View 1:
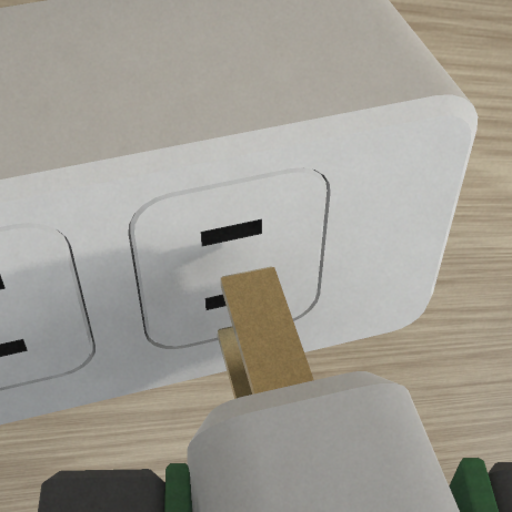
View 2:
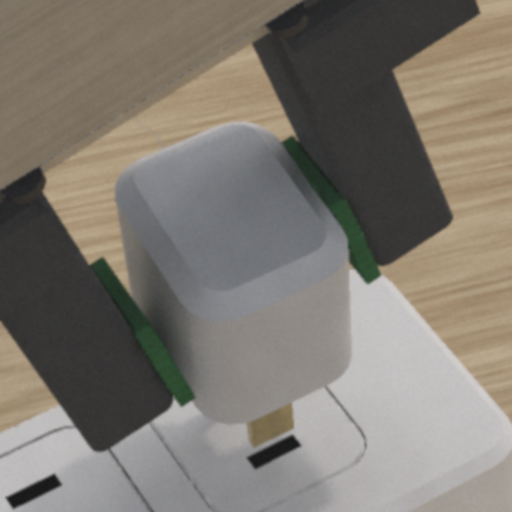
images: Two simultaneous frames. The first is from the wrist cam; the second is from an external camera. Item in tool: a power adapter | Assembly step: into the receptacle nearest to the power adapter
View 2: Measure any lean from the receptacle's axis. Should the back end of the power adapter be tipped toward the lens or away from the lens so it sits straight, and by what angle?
Away from the lens, 8°
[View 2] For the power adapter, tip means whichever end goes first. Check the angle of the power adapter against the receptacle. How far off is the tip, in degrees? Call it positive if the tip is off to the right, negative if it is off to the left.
-2°
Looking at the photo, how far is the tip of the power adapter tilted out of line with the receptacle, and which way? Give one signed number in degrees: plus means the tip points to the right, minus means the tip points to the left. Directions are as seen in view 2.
-2°
